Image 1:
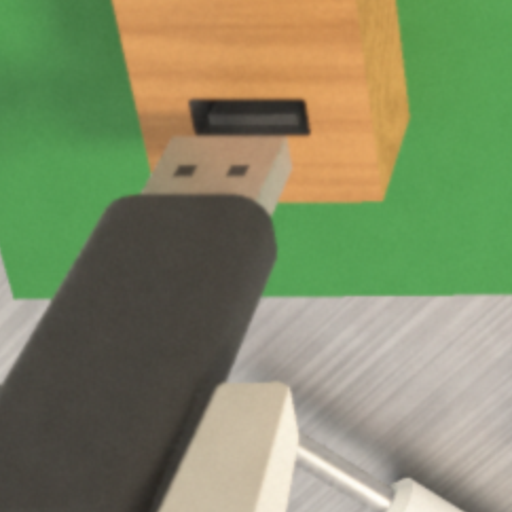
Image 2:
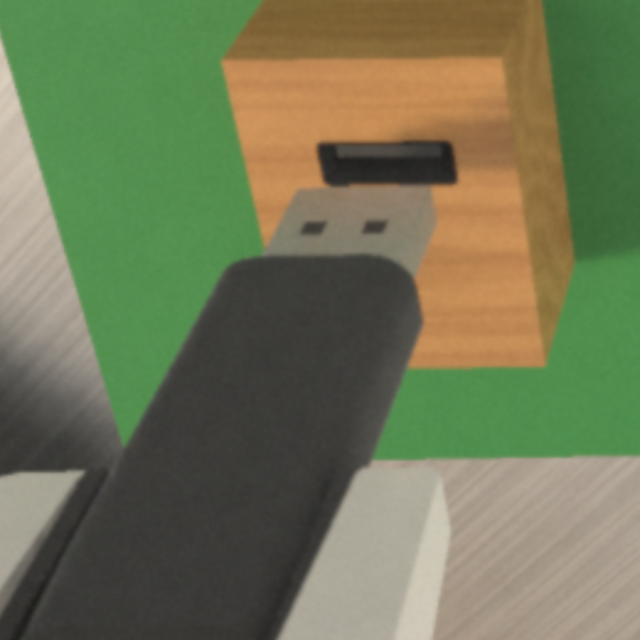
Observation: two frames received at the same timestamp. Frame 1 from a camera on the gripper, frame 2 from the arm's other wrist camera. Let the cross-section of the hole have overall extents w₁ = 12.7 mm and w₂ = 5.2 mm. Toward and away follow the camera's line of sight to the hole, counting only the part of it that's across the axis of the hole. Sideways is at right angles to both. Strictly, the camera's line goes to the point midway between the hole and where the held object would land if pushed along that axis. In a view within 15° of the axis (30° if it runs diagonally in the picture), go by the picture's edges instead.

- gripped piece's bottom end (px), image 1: (233, 151)
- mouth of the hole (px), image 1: (249, 117)
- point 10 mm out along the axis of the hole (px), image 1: (220, 179)
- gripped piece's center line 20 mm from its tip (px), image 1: (162, 293)
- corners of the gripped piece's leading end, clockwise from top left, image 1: (172, 135), (287, 134), (293, 168), (179, 169)
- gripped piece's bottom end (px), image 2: (368, 204)
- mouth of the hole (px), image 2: (387, 163)
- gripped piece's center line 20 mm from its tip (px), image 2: (290, 370)
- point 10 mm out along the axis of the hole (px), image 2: (353, 235)
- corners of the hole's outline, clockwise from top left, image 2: (314, 141), (452, 140), (459, 185), (323, 186)
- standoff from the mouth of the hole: 5.8 mm
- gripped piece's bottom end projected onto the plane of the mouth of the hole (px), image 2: (387, 164)
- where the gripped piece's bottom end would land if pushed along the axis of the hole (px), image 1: (250, 117)
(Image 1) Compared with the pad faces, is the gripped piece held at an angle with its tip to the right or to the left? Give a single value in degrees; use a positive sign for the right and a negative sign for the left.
+0.5
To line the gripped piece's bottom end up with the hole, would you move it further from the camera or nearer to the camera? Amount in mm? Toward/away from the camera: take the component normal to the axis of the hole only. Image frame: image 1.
0.1 mm further
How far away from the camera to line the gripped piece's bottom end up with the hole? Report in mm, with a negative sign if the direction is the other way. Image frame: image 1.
+0.1
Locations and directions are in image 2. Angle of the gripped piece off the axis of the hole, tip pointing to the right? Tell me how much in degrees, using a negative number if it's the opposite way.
-0.3
